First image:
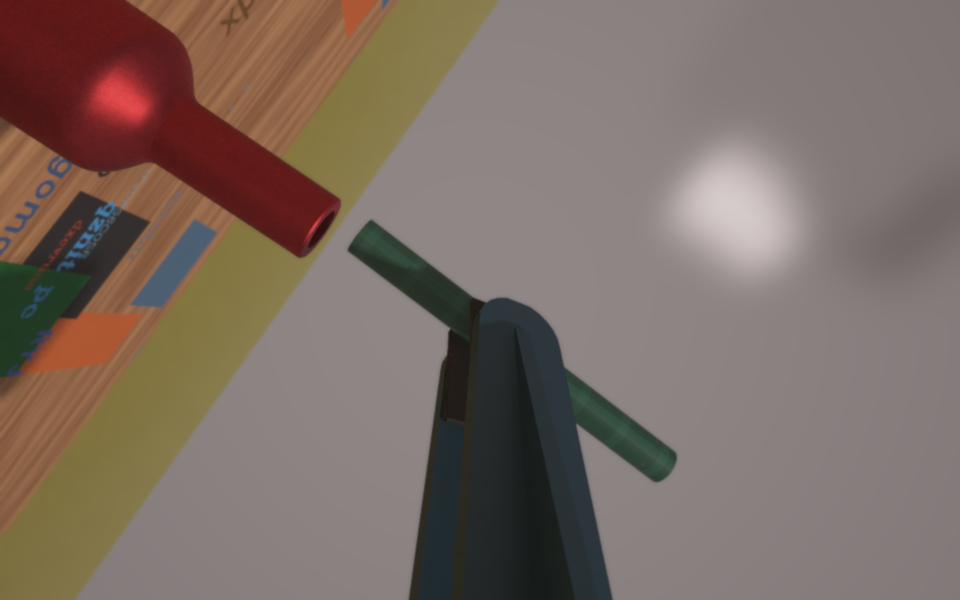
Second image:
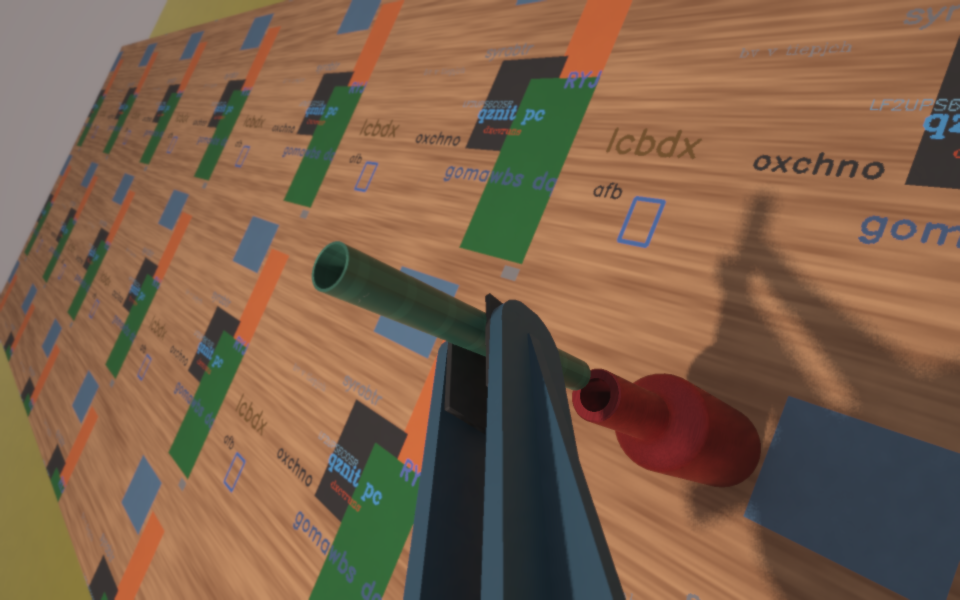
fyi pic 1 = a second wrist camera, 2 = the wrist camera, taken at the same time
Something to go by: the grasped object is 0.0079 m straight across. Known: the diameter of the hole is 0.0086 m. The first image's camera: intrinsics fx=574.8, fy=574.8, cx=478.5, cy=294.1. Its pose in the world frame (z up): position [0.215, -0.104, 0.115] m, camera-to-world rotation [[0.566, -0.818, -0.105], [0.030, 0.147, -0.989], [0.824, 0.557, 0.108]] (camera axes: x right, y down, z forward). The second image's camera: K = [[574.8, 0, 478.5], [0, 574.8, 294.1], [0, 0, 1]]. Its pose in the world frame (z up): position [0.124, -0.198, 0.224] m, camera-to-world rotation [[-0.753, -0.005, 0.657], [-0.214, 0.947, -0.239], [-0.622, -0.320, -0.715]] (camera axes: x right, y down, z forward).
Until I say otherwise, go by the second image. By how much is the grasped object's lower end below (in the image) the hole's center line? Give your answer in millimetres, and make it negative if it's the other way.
-2.8
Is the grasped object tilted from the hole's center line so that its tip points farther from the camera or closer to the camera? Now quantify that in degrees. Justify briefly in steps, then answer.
If it were straight, the grasped object would be seen about 32° from end-on
It's seen about 29° from end-on
Its rear end leans 32 - 29 = 3° closer to the camera, so its tip points farther from the camera
=> farther, 3 degrees
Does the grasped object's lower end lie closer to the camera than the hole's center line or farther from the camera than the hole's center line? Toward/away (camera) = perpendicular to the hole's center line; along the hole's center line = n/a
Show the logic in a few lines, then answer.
The second image: tip at [576, 374], hole at [595, 394]
The first image: tip at [359, 235], hole at [321, 229]
Let g be the gap along the axis, d the offset away from the second image's camera, and s the offset downward in the second image
s ≈ -2.8 mm
In the second image it looks 6.0 mm out along the axis: 0.5 g + 0.87 d + 0.02 s = 6.0
In the first image it looks 6.5 mm out along the axis: 0.98 g + 0.01 d - 0.17 s = 6.5
Solving: g = 6.1 mm, d = 3.4 mm
=> farther
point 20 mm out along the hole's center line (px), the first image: [409, 288]
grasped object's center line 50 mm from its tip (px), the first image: [556, 385]
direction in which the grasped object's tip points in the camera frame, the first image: [-0.79, -0.61, -0.10]
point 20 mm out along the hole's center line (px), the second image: [552, 377]
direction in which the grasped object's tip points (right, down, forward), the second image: [0.58, 0.30, 0.76]
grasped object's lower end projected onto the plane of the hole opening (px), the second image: [587, 379]
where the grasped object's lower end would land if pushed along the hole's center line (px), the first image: [333, 217]
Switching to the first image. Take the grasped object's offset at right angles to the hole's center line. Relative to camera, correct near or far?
Near
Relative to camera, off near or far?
Far
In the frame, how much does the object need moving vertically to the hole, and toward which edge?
3.2 mm, toward the bottom edge
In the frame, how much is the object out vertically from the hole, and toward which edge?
3.2 mm, toward the top edge
